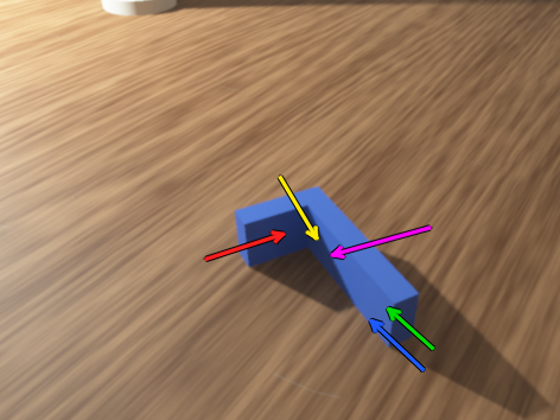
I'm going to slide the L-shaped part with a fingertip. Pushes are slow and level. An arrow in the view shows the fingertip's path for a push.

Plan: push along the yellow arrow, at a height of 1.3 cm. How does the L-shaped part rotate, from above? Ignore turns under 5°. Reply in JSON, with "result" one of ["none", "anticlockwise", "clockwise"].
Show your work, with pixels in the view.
The push goes from (280, 177) to (316, 238).
In the view, it goes mostly down.
The center of mass is at (328, 251). Projected to the push's height, it's at (328, 256).
The push's line passes through the center of mass.
Pushing down, through the center of mass, slides it with almost no turn.
Answer: {"result": "none"}
